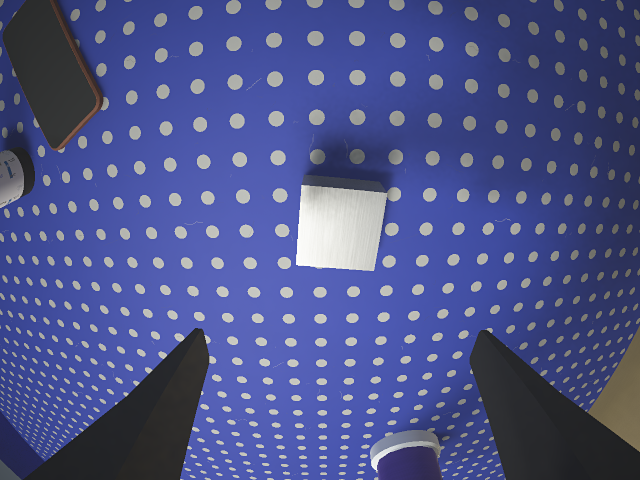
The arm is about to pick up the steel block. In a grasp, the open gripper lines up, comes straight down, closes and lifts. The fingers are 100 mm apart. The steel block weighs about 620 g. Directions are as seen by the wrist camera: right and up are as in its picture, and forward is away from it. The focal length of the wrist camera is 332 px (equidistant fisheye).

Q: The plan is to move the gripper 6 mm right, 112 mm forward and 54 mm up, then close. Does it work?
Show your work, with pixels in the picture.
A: Open fingertips: (268, 216) and (413, 219)
Their height above the table: 9 mm
Way in: clear.
The fingers overlap it by 19 mm from their tips.
Width at the pads: 52 mm
Once gripped, the pads press on it head-on.
Weight: about 620 g
Center of mass: (338, 222), 2 mm horizontally from the middle of where it's gripped
The pads can hold that.
Answer: Yes.
